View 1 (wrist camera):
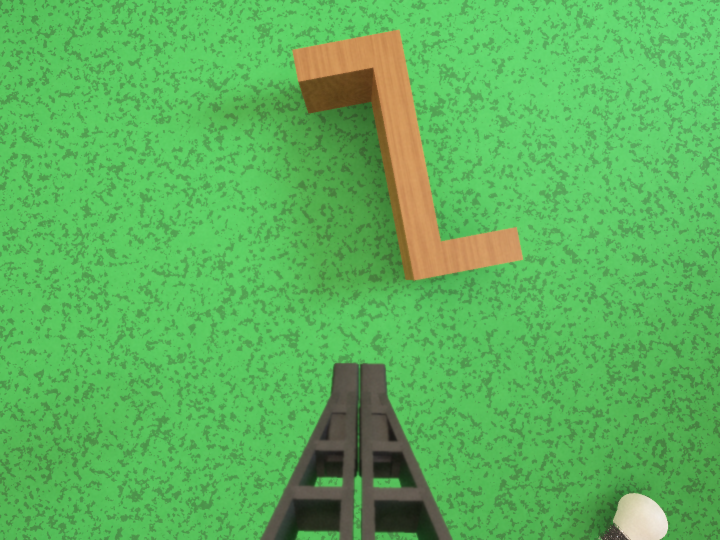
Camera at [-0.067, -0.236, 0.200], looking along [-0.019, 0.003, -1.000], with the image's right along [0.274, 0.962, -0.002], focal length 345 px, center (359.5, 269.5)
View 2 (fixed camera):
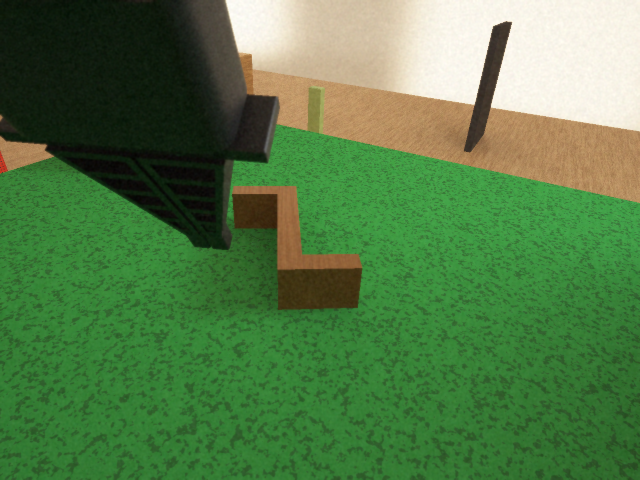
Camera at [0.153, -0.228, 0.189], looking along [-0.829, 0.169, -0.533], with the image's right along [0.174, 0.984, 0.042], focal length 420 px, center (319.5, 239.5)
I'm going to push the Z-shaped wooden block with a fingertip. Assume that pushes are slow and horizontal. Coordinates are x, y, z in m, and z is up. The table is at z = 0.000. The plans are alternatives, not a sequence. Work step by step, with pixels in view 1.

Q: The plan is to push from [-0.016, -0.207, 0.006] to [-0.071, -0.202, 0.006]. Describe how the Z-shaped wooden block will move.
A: Center of mass: [402, 165]
Path: [434, 350] to [415, 252]
Looking along the push, its line passes 0.001 m left of the center of mass.
That leaves almost no lever to turn it.
Answer: It slides along with almost no turn.

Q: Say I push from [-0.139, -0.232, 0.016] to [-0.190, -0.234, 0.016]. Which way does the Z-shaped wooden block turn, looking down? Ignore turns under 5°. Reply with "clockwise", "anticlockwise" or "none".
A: Center of mass: [402, 165]
Path: [330, 145] to [301, 56]
Looking along the push, its line passes 0.034 m left of the center of mass.
Pushing on the left turns it clockwise.
Answer: clockwise
